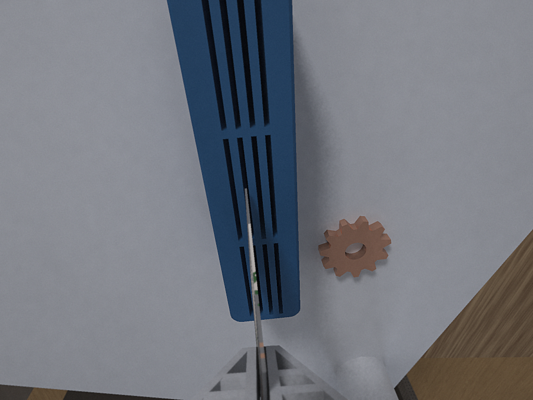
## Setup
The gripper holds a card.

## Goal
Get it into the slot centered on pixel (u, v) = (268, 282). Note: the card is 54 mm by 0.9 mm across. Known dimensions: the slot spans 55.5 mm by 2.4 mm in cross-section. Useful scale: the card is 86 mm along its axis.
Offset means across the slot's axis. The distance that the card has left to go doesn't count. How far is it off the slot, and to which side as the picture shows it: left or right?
9.0 mm to the left
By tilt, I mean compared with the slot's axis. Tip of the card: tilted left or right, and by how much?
Left by 2°
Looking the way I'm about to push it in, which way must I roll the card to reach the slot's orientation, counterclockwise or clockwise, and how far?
Counterclockwise, 3°.
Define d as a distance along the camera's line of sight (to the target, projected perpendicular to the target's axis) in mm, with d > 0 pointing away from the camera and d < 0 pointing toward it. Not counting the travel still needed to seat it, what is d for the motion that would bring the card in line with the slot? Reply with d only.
36.3
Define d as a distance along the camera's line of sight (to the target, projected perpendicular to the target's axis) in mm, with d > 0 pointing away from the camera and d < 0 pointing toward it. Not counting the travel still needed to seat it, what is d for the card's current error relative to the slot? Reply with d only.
-36.3
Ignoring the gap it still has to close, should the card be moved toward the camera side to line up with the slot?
No
